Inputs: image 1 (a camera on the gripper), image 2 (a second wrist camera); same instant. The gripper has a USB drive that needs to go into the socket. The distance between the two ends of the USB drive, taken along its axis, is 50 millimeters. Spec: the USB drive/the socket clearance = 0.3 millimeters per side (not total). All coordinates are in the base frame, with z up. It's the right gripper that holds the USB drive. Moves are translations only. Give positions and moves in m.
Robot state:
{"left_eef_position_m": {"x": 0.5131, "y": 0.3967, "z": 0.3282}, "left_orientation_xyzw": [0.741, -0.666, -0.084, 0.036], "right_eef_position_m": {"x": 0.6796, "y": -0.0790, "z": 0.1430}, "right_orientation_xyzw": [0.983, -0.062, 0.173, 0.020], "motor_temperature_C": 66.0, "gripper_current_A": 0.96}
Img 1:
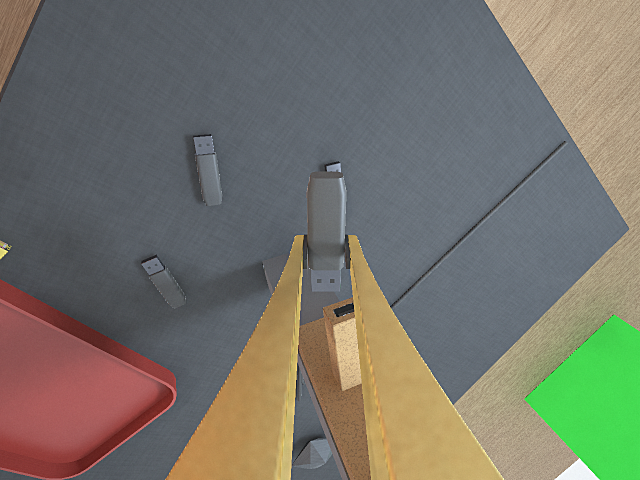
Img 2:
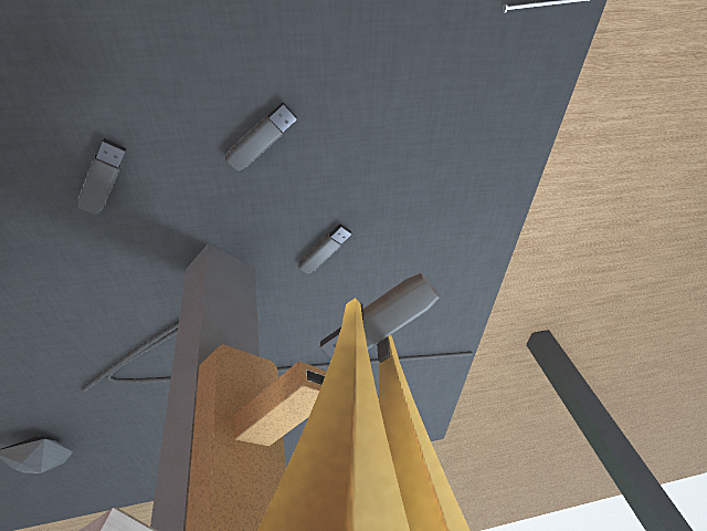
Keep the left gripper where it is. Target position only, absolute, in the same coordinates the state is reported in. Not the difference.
{"x": 0.5131, "y": 0.3967, "z": 0.3282}
